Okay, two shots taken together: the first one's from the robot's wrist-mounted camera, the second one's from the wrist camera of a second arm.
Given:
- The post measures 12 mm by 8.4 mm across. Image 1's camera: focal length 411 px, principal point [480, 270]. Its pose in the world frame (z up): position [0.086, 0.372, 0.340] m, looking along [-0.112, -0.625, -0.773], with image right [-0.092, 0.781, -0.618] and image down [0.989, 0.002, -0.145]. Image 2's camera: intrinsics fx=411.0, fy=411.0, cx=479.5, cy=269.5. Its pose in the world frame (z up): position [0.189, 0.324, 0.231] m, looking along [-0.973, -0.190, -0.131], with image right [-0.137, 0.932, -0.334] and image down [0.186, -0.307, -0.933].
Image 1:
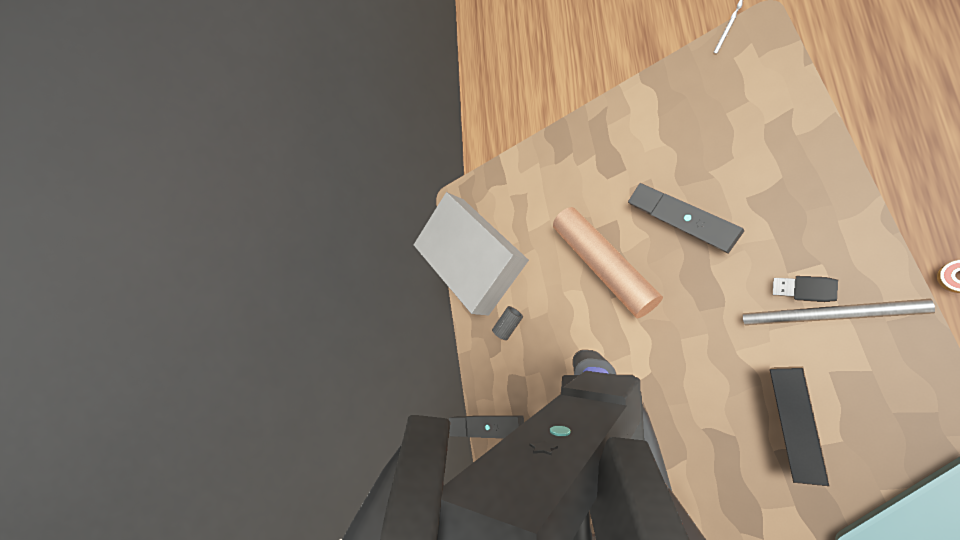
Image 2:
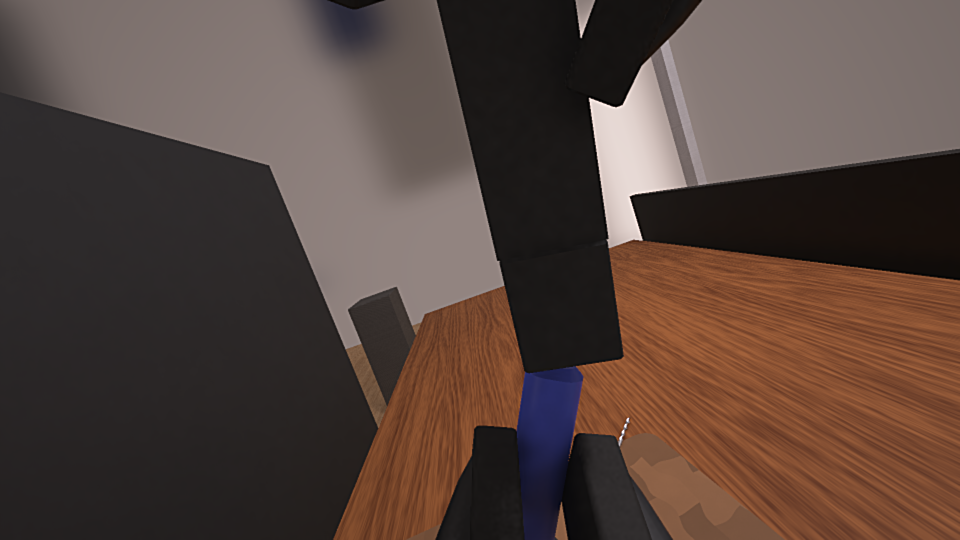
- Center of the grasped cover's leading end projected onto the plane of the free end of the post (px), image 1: [610, 393]
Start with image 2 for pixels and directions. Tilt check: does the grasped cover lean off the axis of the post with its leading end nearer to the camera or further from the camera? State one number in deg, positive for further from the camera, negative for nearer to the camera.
12
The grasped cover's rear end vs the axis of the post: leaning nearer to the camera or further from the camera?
Nearer
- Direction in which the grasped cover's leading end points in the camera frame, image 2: [0.23, 0.92, 0.31]
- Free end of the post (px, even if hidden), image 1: [603, 392]
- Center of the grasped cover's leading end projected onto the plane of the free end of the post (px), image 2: [565, 365]
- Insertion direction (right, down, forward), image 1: [0.21, 0.13, 0.97]
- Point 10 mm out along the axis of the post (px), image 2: [563, 317]
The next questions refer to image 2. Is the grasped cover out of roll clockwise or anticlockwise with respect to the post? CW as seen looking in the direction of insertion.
Anticlockwise
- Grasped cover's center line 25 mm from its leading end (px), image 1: [589, 420]
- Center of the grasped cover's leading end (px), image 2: [569, 346]
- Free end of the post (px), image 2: [555, 362]
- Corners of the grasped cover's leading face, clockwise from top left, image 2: [523, 336], [608, 322], [625, 359], [524, 375]
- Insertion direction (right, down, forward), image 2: [-0.11, 0.97, 0.20]
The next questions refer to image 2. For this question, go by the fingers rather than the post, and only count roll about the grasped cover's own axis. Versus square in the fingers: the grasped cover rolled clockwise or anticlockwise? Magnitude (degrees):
9° anticlockwise
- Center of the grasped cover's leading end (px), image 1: [611, 395]
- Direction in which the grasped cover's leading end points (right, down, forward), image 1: [0.52, -0.02, 0.85]
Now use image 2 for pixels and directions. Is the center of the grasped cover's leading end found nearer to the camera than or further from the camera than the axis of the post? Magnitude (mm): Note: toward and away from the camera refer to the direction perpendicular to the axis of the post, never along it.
0.1 mm nearer
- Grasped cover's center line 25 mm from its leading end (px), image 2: [547, 230]
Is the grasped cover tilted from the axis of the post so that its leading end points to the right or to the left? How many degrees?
17° right
